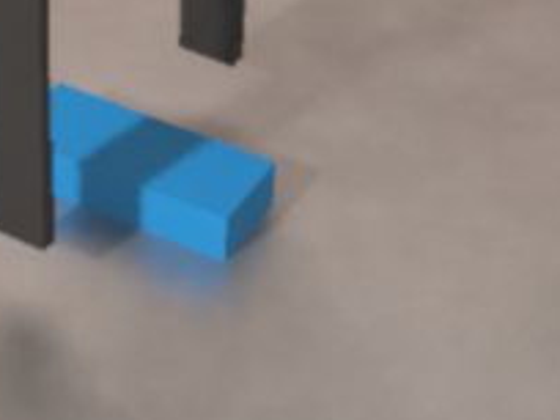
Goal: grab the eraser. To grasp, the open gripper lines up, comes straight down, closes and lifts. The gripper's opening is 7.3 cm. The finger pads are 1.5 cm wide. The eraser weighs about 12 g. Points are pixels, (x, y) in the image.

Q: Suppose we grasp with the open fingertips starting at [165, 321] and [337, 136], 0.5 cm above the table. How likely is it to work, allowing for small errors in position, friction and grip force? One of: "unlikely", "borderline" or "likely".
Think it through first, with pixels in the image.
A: Way in: clear.
The fingers overlap it by 0.7 cm from their tips.
Width at the pads: 2.1 cm
Once gripped, the pads press on it head-on.
Weight: about 12 g
Center of mass: [139, 169], 2.7 cm horizontally from the middle of where it's gripped
The pads can hold that.
Answer: likely
